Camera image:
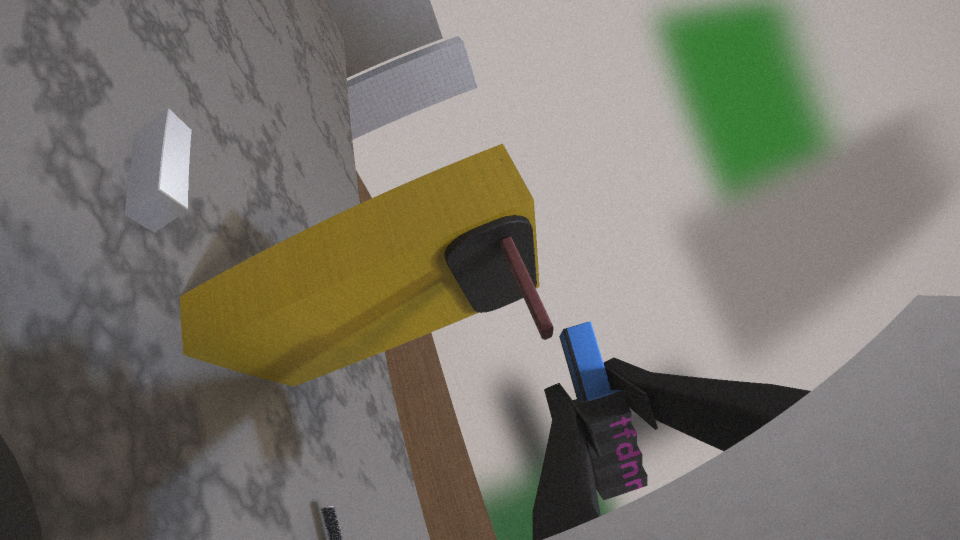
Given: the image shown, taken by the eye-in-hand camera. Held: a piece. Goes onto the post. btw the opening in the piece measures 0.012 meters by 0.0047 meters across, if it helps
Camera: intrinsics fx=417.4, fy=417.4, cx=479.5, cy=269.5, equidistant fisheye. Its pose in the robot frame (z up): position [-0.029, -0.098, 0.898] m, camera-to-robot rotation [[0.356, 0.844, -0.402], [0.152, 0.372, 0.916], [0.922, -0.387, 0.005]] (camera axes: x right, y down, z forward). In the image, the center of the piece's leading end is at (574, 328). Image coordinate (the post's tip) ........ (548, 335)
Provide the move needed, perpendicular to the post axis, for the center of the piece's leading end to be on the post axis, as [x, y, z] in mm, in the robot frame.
[0.0, 5.2, -7.9]

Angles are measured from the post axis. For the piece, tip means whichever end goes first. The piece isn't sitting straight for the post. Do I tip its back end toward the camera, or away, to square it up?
Toward

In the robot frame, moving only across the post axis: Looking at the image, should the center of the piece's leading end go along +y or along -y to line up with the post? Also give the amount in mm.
+y, 5.2 mm

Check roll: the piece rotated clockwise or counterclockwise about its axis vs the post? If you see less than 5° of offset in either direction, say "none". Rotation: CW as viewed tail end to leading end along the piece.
none

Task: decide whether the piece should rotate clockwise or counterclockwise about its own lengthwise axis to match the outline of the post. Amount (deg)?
0.0°

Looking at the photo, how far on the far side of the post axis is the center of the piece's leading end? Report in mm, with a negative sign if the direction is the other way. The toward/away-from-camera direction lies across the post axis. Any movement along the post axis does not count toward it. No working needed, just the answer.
-4.1

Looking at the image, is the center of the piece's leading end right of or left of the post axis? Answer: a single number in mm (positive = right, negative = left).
8.5

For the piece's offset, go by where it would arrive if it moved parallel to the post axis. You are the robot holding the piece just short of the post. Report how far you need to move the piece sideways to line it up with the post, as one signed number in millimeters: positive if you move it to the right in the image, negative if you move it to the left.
-8.5 mm

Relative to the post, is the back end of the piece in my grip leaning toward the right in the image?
No

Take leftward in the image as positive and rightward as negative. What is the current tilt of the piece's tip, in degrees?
-8.4°

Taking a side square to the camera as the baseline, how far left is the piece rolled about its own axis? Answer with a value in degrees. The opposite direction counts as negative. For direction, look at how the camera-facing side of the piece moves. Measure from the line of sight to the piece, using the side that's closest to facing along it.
-7.9

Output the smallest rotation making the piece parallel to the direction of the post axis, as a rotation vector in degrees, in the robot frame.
[0, -8, -6]

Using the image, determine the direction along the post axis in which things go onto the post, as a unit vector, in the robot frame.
[-1.00, 0.00, 0.00]
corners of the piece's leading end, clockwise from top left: (562, 329), (591, 320), (584, 328), (558, 336)
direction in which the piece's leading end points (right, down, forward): [-0.24, -0.92, 0.30]
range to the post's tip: 14.0 cm
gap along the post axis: 2.5 mm
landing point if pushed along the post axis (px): (570, 322)
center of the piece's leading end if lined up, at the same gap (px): (551, 342)
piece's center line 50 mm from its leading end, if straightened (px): (637, 471)
